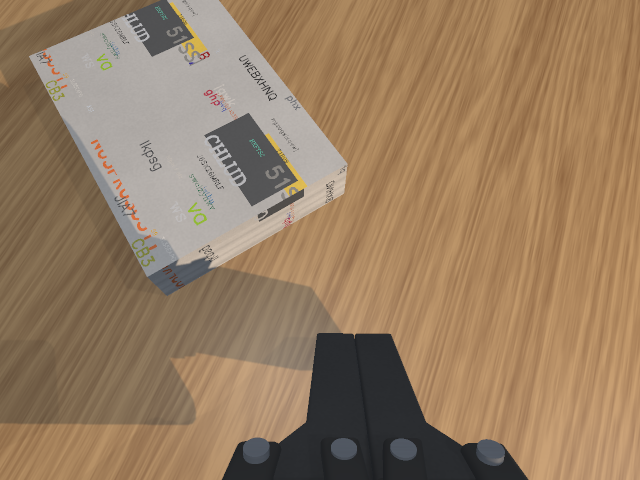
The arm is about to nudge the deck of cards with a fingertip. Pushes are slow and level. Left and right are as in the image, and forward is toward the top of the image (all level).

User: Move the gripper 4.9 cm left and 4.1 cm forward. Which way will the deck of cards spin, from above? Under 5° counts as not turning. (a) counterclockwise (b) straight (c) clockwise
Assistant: c

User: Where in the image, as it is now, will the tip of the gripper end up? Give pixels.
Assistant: (188, 221)
